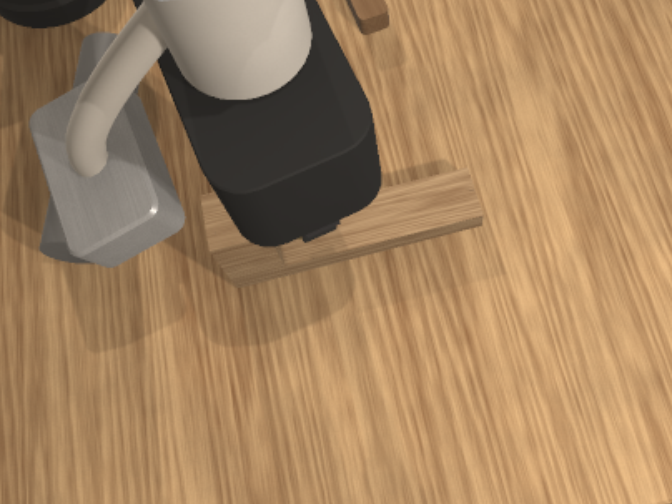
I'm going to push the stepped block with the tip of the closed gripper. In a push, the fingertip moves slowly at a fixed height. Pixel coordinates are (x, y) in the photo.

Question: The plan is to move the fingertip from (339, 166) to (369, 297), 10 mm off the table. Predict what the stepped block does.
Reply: It slides, and turns clockwise by about 55° (seen from above).
